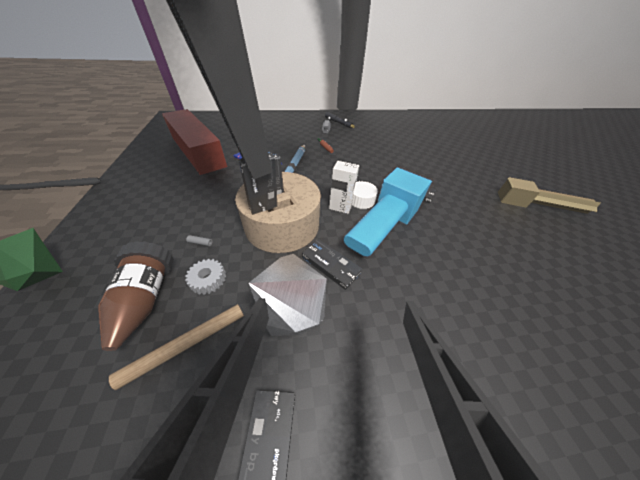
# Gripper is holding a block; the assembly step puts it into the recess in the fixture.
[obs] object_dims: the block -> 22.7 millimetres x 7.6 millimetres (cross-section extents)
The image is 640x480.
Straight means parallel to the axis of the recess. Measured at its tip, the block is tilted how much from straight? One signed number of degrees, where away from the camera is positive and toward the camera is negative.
+10°
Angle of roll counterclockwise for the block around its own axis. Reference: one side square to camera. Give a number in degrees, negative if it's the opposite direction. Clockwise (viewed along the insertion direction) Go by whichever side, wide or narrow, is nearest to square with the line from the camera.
17
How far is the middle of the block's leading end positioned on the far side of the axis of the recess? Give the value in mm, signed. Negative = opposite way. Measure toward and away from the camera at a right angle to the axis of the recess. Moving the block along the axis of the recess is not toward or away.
-4.8
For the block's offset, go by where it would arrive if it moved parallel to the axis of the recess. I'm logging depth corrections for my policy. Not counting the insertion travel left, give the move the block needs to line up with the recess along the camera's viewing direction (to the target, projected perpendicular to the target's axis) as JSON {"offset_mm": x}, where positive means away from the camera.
{"offset_mm": 4.8}
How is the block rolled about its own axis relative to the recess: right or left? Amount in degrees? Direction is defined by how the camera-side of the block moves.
Right, 1°
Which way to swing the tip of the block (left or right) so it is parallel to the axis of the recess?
Right
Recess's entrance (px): (279, 203)
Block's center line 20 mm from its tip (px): (261, 191)
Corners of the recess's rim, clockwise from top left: (264, 204), (289, 196), (294, 202), (268, 210)
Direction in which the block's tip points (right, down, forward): [-0.12, 0.54, 0.84]
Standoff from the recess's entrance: 0.8 mm
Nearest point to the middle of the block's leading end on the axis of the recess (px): (279, 202)
